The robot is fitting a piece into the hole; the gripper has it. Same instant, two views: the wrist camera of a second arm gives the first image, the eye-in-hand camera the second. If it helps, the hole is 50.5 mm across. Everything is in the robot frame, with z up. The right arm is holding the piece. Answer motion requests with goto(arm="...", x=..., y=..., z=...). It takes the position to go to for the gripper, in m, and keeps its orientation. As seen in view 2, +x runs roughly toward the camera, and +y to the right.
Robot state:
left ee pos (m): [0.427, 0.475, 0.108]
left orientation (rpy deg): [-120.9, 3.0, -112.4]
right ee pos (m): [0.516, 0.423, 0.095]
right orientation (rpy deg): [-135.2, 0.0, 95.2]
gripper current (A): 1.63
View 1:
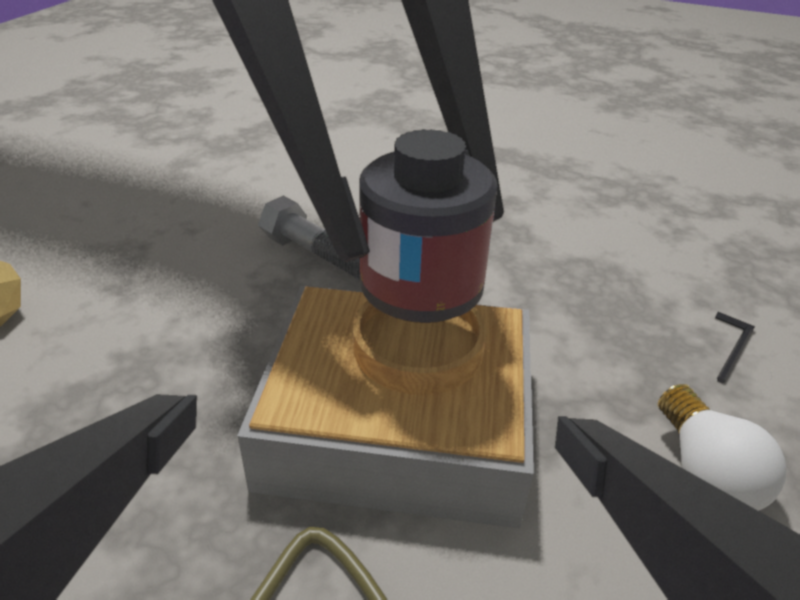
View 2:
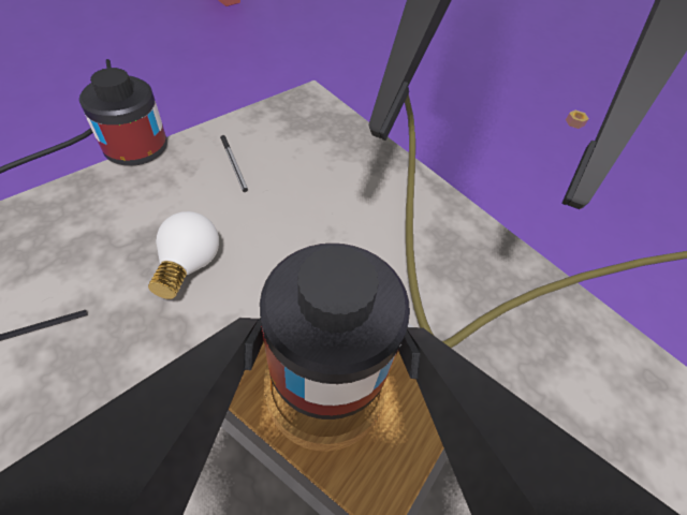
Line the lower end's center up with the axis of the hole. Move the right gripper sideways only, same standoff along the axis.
goto(arm="right", x=0.516, y=0.423, z=0.095)

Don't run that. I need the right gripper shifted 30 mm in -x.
goto(arm="right", x=0.486, y=0.423, z=0.095)
